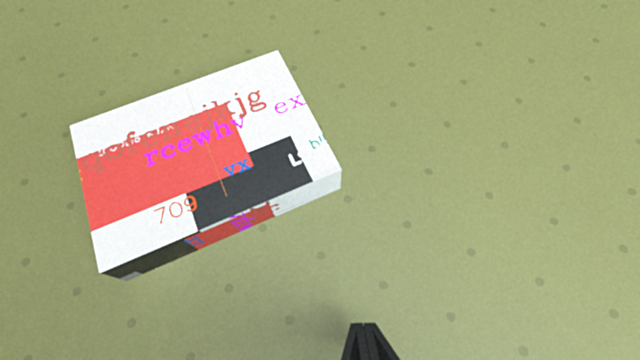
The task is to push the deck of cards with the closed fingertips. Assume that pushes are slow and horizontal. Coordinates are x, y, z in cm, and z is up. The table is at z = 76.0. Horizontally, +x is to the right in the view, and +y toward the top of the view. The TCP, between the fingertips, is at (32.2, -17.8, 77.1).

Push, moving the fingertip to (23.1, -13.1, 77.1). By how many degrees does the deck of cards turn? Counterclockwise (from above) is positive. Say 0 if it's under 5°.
-34

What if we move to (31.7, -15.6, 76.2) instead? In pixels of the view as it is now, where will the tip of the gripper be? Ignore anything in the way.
(342, 274)

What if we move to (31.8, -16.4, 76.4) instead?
(346, 297)

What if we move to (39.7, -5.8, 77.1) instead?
(522, 38)
